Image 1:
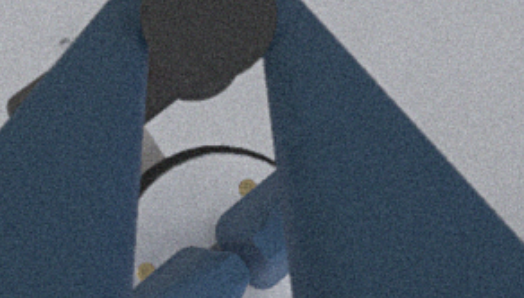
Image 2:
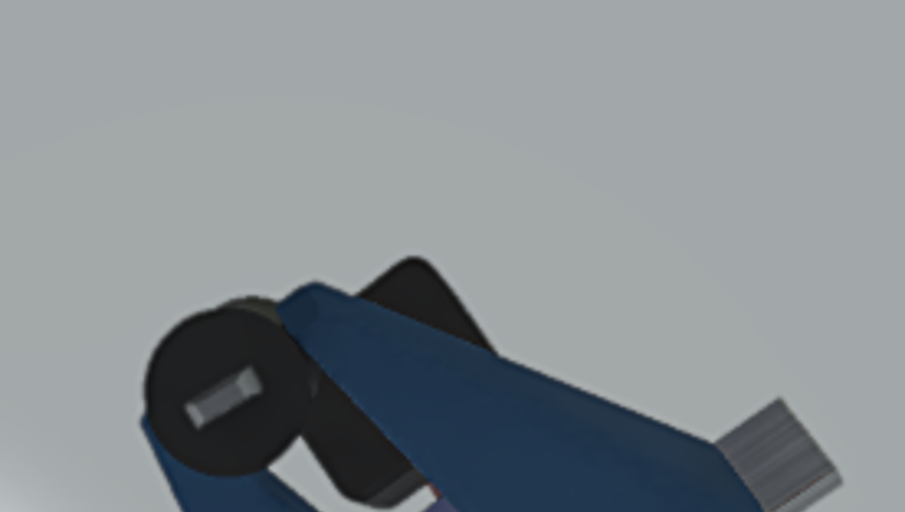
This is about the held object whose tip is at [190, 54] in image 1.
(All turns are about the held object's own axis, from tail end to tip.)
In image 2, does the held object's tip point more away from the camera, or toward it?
Toward
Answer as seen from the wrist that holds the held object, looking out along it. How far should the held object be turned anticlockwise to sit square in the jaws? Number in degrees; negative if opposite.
-7
